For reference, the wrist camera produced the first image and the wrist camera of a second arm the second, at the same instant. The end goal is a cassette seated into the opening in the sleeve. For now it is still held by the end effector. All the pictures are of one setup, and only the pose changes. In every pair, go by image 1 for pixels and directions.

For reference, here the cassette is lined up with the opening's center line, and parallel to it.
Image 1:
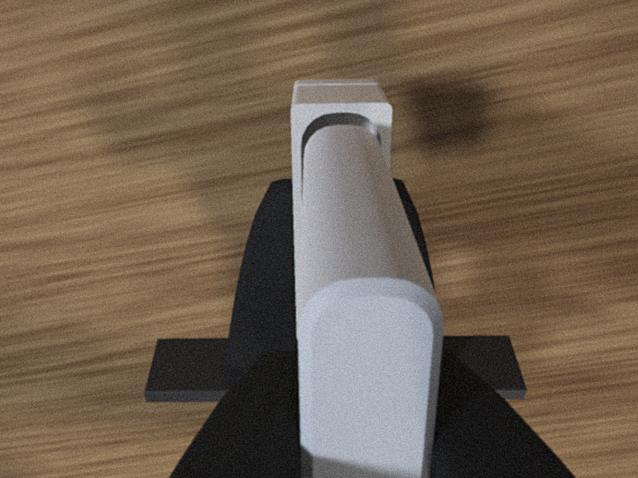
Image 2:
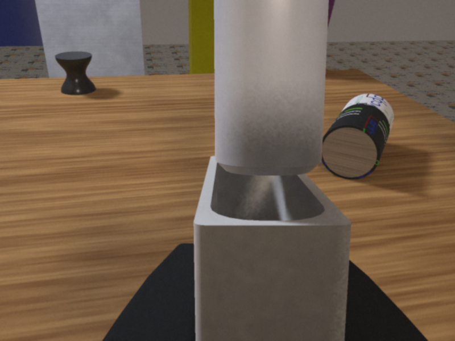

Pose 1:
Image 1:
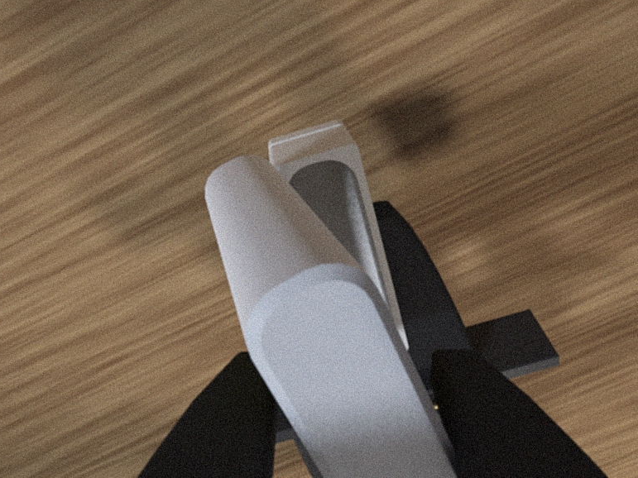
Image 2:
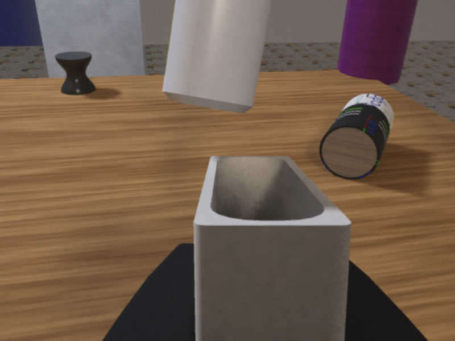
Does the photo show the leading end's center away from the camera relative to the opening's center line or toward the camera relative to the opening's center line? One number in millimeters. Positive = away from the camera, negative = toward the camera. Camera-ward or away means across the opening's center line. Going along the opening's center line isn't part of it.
-10.3
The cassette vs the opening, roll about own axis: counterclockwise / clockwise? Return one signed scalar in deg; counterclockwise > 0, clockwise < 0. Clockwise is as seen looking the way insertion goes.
9.1

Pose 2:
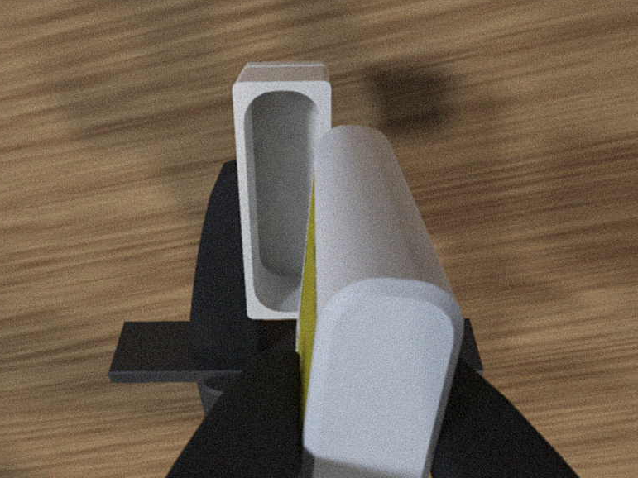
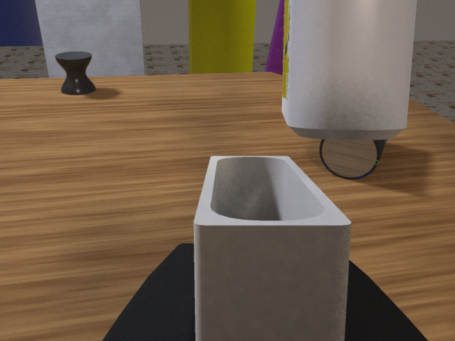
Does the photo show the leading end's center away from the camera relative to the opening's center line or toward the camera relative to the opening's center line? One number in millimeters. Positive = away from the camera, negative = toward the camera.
3.6
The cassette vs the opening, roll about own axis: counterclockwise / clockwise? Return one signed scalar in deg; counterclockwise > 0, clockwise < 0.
-6.4
